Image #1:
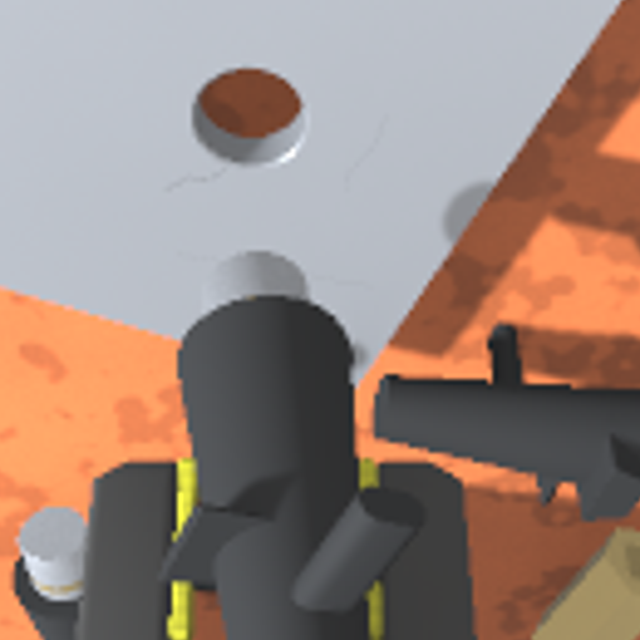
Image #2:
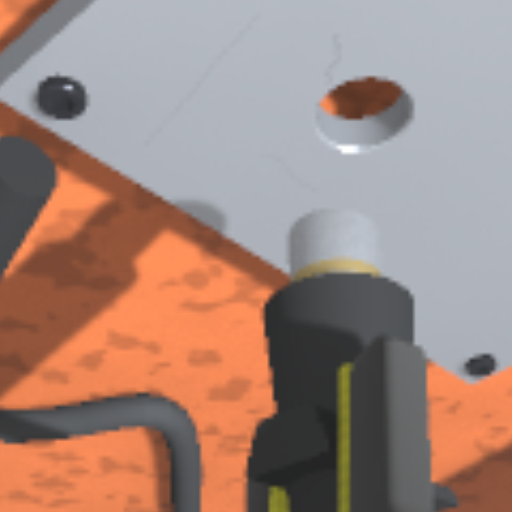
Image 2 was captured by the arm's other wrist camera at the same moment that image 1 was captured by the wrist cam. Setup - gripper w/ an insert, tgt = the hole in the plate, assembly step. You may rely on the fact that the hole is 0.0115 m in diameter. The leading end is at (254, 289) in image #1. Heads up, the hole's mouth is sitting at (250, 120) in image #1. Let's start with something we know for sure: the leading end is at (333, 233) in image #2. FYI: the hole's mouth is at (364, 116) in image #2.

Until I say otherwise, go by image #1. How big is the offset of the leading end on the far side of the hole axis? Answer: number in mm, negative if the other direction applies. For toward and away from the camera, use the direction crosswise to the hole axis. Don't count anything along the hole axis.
6.1

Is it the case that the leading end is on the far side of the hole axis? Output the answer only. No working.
Yes

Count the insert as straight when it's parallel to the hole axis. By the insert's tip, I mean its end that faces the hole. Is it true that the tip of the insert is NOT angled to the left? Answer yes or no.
no
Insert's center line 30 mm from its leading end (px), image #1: (286, 535)
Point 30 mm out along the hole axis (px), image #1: (242, 322)
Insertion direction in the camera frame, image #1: [0.00, -0.79, 0.62]
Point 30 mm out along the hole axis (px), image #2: (398, 323)
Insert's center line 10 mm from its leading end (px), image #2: (338, 312)
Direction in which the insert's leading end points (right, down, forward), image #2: [-0.06, -0.93, 0.37]
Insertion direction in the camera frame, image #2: [-0.11, -0.88, 0.46]
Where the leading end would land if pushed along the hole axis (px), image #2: (315, 106)
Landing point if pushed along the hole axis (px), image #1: (258, 170)
